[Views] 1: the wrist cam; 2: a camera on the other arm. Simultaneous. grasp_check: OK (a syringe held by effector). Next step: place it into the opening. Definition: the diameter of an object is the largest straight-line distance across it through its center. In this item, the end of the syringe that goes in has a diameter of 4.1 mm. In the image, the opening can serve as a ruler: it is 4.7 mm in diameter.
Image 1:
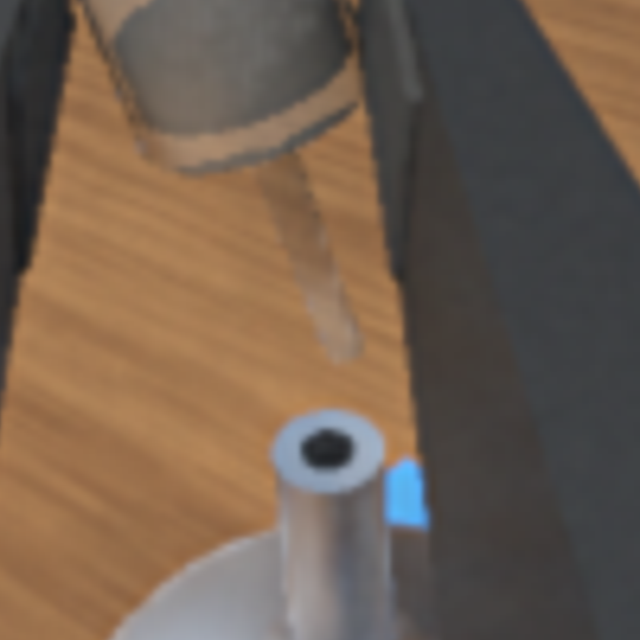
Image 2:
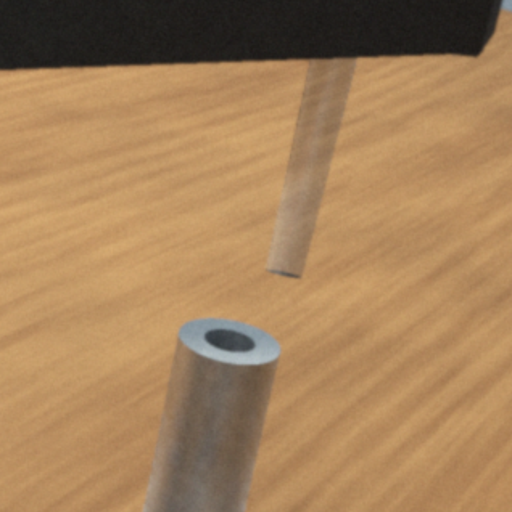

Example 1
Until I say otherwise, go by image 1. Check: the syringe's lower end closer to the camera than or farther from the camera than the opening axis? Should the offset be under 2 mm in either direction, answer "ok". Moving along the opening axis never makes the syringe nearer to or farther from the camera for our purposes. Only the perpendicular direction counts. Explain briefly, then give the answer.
Image 1: bottom at x=345, y=350, opening at x=328, y=449
Image 2: bottom at x=283, y=273, opening at x=229, y=340
Let g be the gap along the axis, d the offset away from image 1's camera, and s the offset to the right in image 1
s ≈ 2.0 mm
In image 1 it looks 7.7 mm out along the axis: 0.72 g + 0.69 d - 0.01 s = 7.7
In image 2 it looks 3.4 mm across the axis (right is positive): 0.96 d + 0.26 s = 3.4
Solving: g = 7.8 mm, d = 3.0 mm
Answer: Farther
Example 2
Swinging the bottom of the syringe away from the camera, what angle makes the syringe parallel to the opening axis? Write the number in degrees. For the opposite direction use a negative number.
5
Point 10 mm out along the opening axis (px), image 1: x=320, y=355
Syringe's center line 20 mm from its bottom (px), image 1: x=270, y=145
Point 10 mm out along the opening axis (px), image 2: x=251, y=238
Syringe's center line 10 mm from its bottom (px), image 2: x=309, y=163
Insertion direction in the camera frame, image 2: [-0.21, 0.93, 0.29]
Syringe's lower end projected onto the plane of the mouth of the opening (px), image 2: x=266, y=353
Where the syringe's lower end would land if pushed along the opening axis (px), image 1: x=350, y=422
